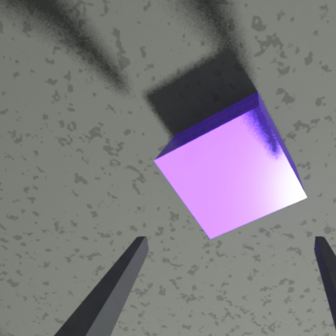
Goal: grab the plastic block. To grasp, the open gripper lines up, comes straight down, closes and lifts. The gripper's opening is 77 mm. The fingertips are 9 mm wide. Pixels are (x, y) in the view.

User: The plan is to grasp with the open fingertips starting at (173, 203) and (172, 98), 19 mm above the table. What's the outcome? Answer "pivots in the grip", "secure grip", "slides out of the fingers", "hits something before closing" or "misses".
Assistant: slides out of the fingers
